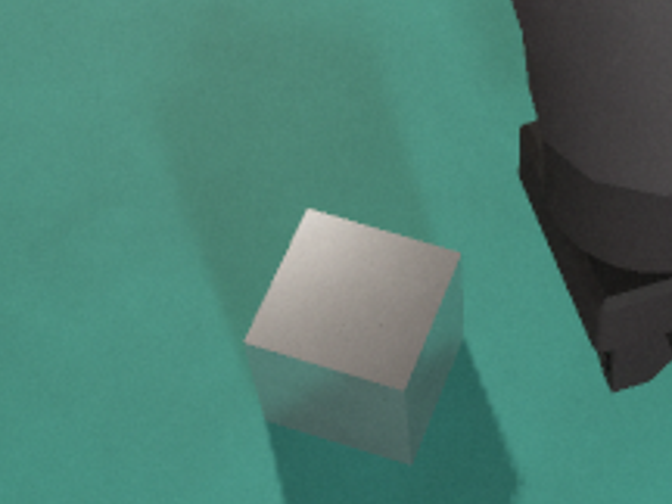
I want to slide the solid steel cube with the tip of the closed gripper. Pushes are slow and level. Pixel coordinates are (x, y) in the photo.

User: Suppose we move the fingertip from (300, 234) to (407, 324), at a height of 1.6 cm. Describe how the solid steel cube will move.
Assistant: It slides, and turns clockwise by about 40° (seen from above).
